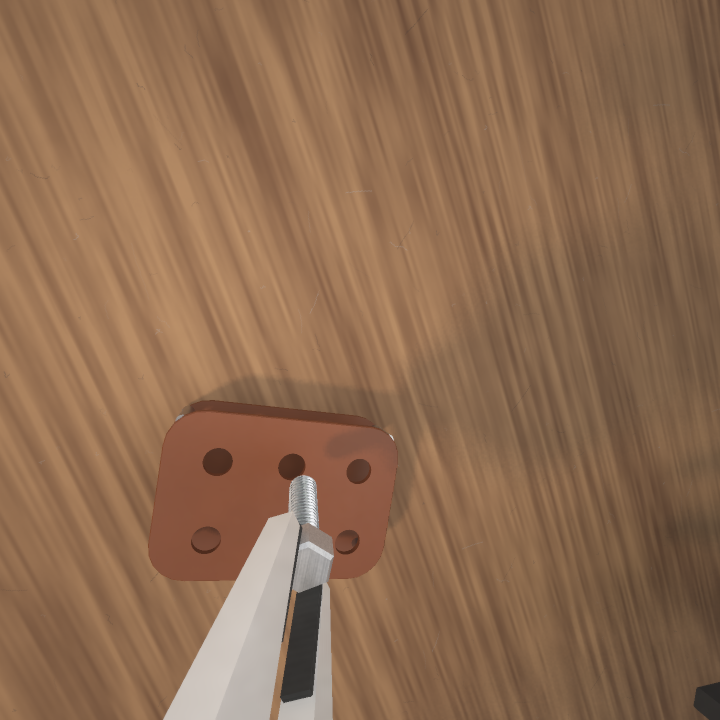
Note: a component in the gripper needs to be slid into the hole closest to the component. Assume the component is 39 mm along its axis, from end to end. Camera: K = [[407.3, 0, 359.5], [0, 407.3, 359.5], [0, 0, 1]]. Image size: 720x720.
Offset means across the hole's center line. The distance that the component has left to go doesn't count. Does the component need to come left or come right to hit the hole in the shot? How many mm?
Left, 1 mm

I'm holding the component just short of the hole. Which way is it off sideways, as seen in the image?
Right.

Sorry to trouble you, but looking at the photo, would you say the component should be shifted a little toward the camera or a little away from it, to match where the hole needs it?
toward

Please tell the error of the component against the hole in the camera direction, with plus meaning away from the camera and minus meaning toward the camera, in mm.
+1 mm

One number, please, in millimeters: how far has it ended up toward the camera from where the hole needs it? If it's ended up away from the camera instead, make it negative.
-1 mm

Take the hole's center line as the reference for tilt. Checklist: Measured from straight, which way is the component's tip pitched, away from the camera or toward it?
The tip is pitched 10° toward the camera.

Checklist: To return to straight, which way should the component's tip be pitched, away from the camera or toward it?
The tip should be pitched 10° away from the camera.

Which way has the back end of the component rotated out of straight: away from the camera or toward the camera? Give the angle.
Away from the camera, 10°

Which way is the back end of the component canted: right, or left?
It's canted left.

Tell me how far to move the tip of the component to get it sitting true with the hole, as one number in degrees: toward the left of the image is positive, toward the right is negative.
12°

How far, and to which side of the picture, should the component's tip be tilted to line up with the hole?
12° to the left
